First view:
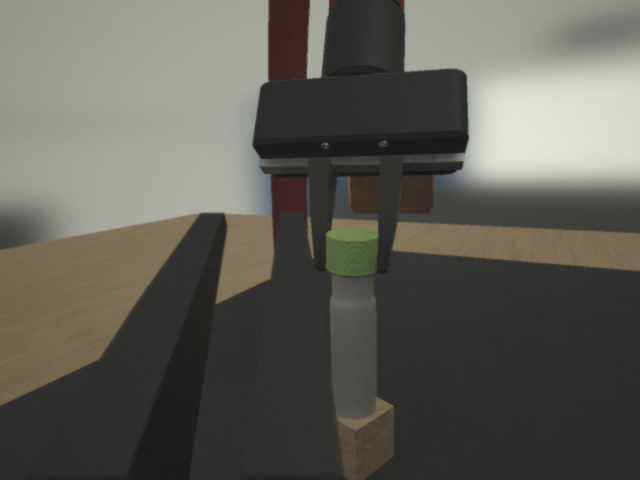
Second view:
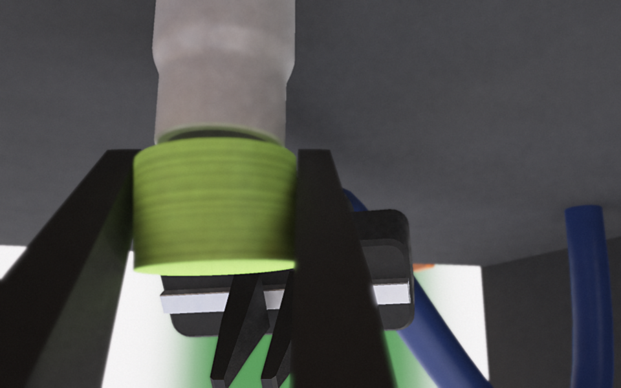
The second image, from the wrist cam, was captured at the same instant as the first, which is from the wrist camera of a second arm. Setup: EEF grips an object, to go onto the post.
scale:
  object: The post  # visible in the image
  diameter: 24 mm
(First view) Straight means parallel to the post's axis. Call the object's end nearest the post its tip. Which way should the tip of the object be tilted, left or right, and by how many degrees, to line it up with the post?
Right, 3 degrees

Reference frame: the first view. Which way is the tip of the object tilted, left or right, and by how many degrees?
Left, 3 degrees

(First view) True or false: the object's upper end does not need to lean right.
true

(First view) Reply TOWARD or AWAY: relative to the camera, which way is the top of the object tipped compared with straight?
TOWARD

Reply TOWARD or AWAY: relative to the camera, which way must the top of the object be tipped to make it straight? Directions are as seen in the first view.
AWAY

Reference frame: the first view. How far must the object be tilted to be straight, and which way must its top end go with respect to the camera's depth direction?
3 degrees, top end away from the camera

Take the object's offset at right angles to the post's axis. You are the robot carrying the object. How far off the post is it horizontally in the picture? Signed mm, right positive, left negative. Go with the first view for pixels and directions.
-0.7 mm
